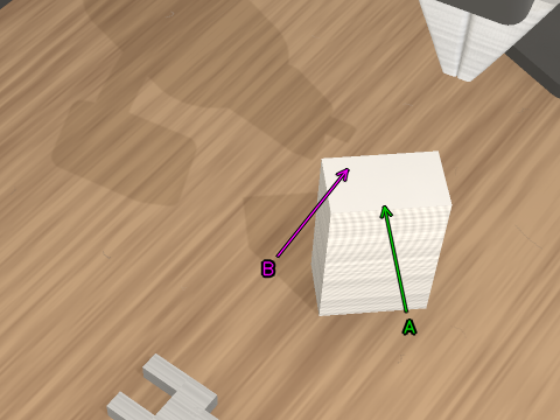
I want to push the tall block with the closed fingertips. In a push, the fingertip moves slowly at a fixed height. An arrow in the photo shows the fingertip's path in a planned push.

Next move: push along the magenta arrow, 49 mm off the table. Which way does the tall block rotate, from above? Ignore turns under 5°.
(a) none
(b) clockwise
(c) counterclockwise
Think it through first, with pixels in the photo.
The push goes from (277, 256) to (347, 170).
In the photo, it goes mostly up.
The center of mass is at (376, 236). Projected to the push's height, it's at (378, 226).
The push's line passes left of the center of mass.
Pushing up, left of the center of mass, turns it clockwise.
Answer: b
